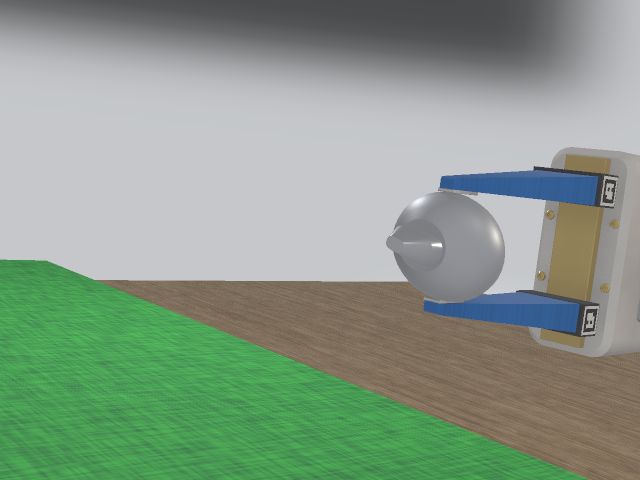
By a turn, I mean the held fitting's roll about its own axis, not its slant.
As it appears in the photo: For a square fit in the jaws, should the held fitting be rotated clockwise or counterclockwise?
counterclockwise
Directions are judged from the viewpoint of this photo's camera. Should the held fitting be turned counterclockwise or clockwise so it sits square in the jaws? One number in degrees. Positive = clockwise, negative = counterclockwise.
-15
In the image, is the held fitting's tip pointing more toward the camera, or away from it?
toward
